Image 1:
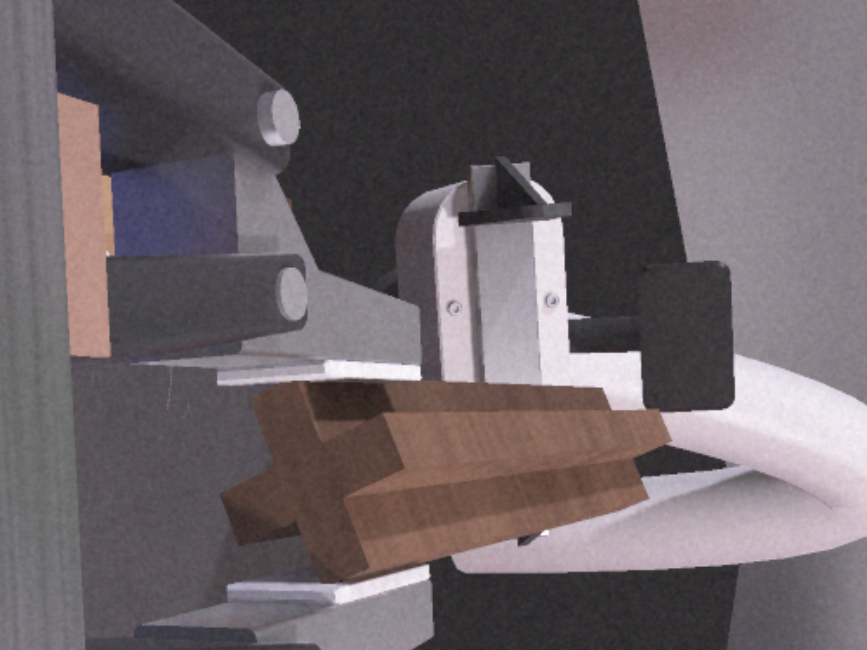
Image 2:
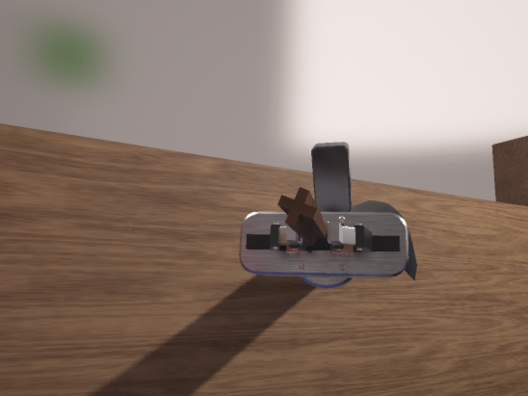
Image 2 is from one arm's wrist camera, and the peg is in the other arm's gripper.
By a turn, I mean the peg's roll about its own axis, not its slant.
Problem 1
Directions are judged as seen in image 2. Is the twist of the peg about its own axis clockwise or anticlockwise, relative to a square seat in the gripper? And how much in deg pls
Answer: clockwise, 21°
